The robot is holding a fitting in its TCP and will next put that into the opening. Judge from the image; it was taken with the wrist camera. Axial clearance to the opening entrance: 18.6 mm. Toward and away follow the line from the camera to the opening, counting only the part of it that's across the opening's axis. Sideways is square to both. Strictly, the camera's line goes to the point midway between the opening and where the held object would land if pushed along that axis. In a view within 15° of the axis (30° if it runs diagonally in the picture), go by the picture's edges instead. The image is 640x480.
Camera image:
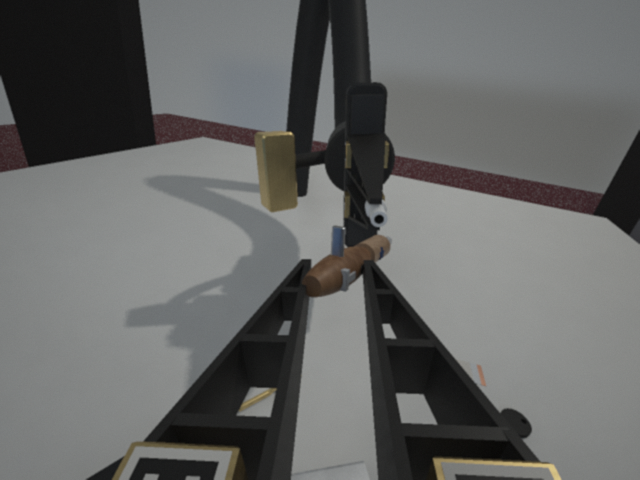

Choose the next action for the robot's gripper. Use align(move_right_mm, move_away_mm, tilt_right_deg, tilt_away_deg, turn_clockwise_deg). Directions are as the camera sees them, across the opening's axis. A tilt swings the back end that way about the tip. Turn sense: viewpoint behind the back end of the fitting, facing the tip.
align(-0.9, -4.6, 22, 21, 0)
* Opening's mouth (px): (379, 219)
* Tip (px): (387, 240)
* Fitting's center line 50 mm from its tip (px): (341, 268)
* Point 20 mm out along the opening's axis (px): (383, 234)
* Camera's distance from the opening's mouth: 17.2 cm
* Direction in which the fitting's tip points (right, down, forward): [0.51, -0.20, 0.84]
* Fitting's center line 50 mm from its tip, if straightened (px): (408, 302)
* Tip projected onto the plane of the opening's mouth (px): (383, 226)
